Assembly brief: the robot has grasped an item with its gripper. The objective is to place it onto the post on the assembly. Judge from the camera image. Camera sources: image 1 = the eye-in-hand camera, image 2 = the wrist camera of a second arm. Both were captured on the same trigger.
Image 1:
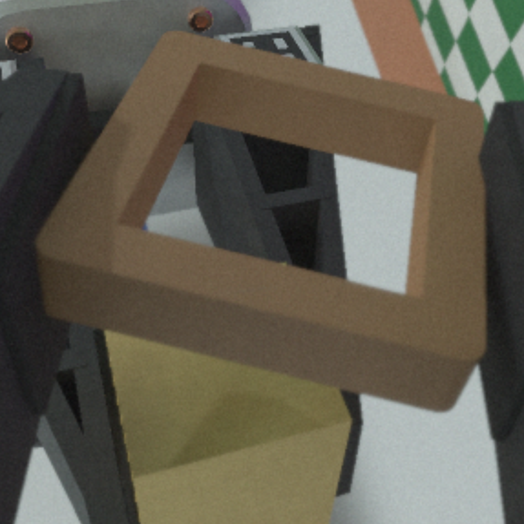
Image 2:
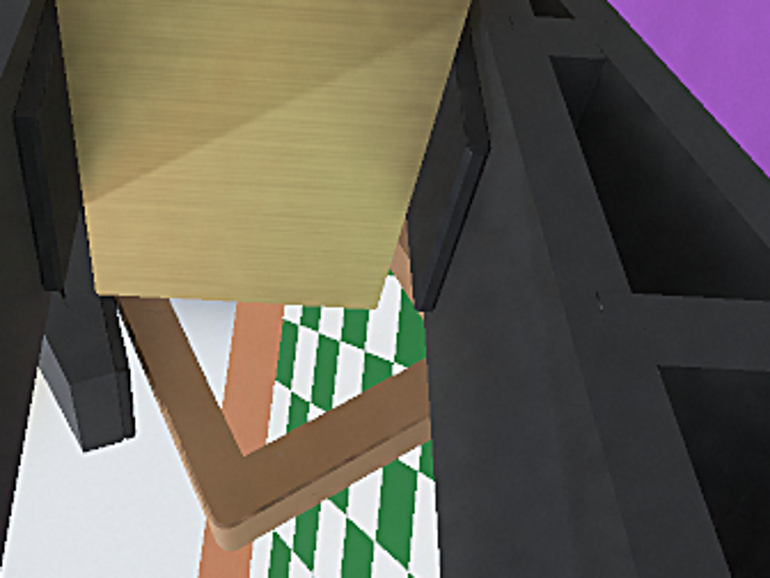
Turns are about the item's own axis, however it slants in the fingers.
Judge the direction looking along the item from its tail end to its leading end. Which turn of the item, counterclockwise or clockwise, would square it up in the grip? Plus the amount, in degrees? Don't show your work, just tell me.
Counterclockwise, 8.9°
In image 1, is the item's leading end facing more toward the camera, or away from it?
Away
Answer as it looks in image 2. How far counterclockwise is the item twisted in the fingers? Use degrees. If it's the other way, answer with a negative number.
8.9
